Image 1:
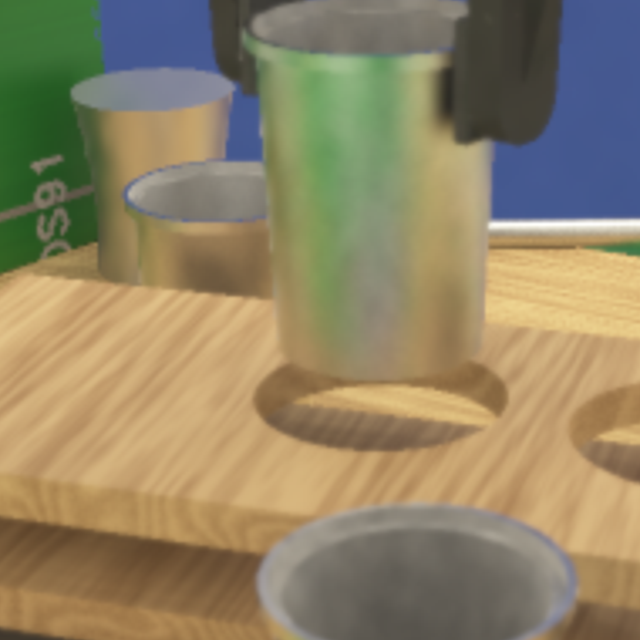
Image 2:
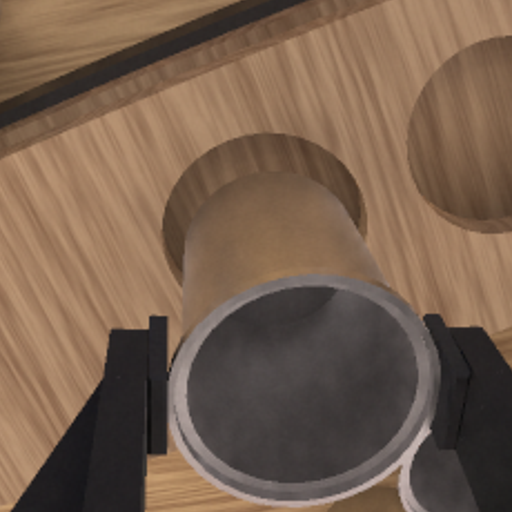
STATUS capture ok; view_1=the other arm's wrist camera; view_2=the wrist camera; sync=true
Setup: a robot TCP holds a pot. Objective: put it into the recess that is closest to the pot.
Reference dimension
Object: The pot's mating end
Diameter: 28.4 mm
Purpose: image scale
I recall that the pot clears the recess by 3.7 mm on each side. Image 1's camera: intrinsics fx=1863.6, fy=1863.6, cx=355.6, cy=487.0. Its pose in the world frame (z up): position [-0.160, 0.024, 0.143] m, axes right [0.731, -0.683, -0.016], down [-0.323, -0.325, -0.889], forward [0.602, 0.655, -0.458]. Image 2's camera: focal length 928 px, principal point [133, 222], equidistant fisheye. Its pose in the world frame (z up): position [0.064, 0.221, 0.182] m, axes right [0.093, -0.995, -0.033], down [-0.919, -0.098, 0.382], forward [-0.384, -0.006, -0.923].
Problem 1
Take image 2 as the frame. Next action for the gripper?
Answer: It's lined up and straight, so push it straight in.
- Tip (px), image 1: [380, 339]
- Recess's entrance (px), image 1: [380, 395]
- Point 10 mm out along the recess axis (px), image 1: [380, 329]
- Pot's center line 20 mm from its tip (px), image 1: [378, 199]
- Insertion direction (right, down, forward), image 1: [0.02, 0.89, 0.46]
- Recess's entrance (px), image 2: [265, 232]
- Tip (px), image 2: [270, 253]
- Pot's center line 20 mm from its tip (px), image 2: [284, 310]
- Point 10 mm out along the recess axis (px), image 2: [271, 256]
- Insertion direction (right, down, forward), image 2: [0.03, -0.38, 0.92]
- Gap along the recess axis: 9 mm
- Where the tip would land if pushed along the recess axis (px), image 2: [265, 232]
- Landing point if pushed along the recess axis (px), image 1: [380, 395]
